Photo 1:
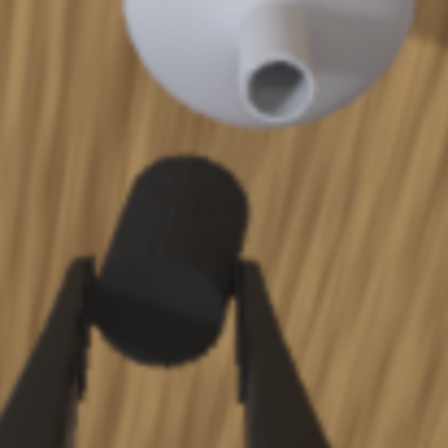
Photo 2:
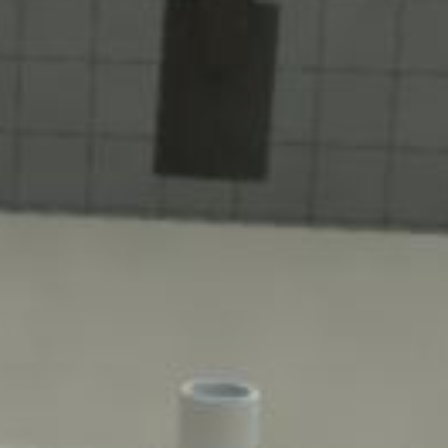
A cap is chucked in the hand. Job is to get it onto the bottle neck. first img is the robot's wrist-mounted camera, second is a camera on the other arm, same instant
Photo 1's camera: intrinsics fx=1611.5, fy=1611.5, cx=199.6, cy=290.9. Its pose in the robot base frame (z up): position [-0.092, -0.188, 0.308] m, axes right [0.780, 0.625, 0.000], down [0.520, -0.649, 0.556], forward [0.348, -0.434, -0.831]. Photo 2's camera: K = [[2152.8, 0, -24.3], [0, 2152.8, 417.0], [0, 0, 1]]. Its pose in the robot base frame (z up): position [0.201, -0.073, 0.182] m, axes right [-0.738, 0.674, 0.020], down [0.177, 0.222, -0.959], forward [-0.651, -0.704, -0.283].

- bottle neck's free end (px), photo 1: [277, 89]
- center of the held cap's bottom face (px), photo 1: [189, 208]
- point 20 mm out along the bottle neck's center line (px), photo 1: [284, 157]
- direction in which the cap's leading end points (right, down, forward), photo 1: [0.15, -0.54, 0.83]
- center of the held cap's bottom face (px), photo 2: [209, 178]
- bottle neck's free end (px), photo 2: [219, 390]
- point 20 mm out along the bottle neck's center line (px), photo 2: [226, 248]
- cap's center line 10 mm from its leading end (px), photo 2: [214, 106]
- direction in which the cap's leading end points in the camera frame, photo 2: [-0.06, 0.99, 0.14]
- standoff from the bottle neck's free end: 27 mm
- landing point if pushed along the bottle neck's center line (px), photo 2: [199, 365]
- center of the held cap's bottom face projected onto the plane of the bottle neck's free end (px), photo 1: [190, 110]
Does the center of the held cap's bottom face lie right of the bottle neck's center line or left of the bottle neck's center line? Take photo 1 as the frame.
left
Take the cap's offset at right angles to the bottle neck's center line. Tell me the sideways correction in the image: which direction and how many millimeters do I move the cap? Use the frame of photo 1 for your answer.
Right, 13 mm
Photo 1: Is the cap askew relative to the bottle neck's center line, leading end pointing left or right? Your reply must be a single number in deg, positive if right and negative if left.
8
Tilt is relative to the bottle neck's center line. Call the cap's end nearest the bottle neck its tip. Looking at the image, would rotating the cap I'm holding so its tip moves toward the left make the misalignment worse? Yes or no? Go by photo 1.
No
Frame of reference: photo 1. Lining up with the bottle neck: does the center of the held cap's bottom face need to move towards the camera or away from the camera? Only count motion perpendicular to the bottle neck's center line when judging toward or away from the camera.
towards
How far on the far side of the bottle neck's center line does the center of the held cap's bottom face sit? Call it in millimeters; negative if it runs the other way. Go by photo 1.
3
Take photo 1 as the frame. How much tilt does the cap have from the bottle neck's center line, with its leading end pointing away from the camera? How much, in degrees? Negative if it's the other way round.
1
